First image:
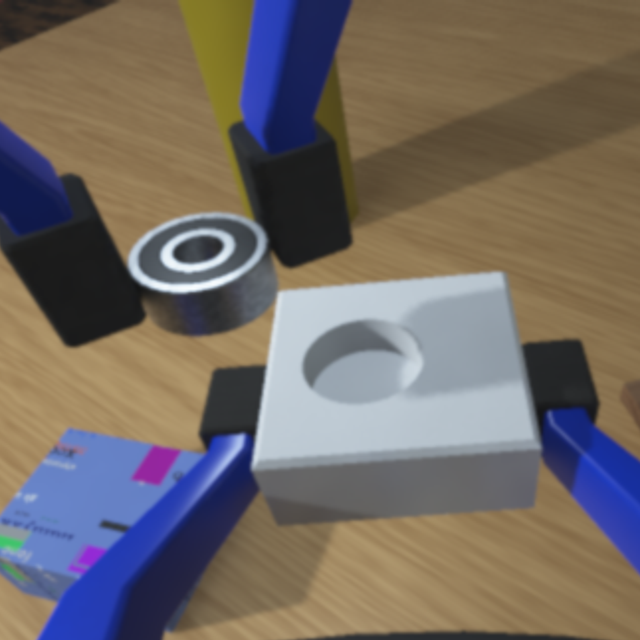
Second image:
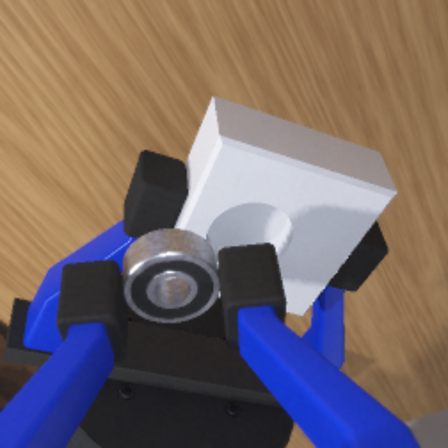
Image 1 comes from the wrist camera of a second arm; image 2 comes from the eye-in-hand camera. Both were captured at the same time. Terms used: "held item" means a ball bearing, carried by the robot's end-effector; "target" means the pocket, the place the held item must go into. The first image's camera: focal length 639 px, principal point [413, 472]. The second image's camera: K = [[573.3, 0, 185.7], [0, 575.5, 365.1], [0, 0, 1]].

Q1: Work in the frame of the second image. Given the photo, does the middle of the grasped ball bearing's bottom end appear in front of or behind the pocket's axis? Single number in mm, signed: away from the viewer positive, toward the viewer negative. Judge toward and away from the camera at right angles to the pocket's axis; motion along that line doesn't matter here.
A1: -9
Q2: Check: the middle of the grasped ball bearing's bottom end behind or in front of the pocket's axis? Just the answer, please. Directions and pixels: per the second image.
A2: In front
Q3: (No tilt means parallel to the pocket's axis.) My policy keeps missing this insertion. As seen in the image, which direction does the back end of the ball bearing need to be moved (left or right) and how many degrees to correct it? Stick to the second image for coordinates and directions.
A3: Left, 2.5 degrees
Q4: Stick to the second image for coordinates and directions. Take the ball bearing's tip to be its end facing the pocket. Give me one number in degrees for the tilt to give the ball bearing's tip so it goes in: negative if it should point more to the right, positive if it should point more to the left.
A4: -2.5°
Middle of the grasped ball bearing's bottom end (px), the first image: [213, 293]
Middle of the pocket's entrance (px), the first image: [362, 359]
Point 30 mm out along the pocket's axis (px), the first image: [328, 179]
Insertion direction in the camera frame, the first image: [0.08, 0.60, 0.79]
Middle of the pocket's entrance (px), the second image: [249, 238]
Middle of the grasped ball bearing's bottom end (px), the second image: [169, 266]
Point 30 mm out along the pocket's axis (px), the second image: [266, 340]
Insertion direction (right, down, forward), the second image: [-0.05, -0.79, 0.61]
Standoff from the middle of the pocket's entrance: 15 mm
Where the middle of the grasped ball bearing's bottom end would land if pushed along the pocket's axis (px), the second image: [167, 218]
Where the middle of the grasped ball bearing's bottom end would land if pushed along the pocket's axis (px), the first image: [243, 370]
